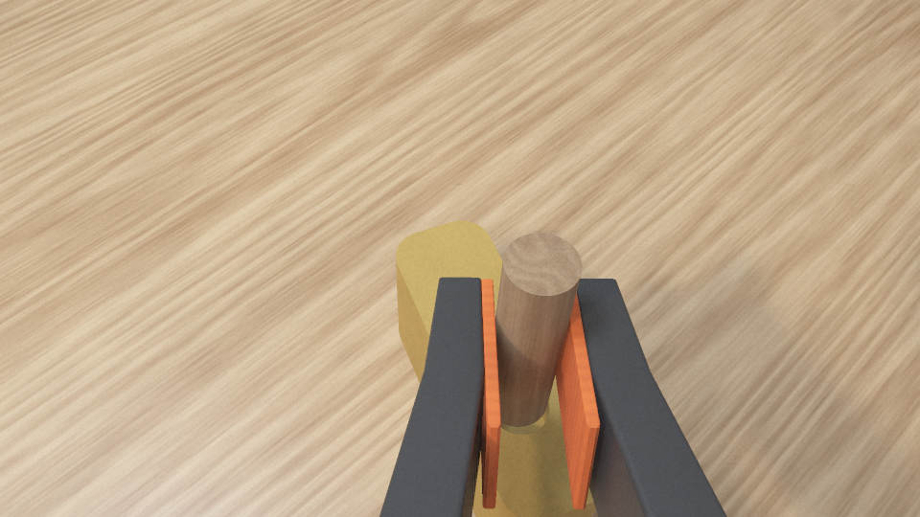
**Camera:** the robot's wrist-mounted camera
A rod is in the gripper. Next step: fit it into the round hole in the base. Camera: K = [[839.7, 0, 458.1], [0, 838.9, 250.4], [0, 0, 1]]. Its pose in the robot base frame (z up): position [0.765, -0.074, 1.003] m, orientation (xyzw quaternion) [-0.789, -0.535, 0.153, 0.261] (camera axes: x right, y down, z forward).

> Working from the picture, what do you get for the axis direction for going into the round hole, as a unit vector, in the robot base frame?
[0.00, 0.00, -1.00]

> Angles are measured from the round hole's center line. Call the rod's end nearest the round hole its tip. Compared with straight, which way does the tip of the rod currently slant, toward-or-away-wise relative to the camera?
Toward the camera

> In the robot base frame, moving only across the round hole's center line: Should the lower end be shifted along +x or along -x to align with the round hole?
-x

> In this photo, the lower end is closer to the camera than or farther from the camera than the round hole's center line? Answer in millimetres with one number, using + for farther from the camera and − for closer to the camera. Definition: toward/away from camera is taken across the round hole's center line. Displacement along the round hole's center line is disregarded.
-5.2

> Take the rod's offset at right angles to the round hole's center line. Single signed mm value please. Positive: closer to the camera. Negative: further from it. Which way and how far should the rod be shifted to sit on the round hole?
-5.2

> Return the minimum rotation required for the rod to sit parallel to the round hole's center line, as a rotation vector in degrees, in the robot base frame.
[1, 3, 0]

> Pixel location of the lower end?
[516, 398]

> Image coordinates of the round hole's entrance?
[520, 407]

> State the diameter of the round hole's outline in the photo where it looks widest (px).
59

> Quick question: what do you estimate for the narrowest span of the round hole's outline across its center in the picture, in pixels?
53

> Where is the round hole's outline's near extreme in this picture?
[514, 433]

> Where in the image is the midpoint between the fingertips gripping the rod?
[524, 320]

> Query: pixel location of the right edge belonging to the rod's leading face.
[547, 405]

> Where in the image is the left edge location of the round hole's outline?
[491, 400]

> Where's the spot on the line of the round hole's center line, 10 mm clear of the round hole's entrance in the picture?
[524, 386]

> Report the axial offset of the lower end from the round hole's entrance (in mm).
14.5

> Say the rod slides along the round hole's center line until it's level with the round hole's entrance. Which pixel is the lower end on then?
[509, 428]
